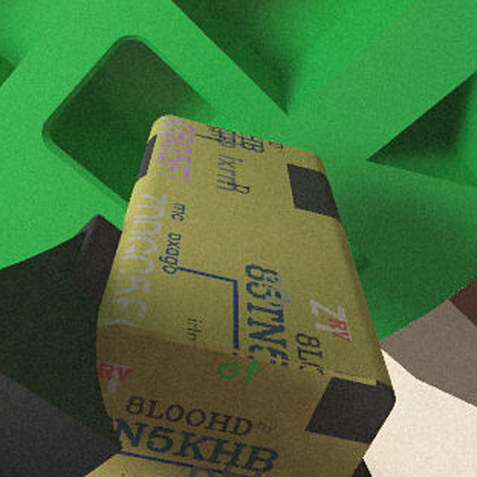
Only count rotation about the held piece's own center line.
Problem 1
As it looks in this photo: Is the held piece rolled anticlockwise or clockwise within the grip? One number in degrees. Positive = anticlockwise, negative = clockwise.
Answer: 29
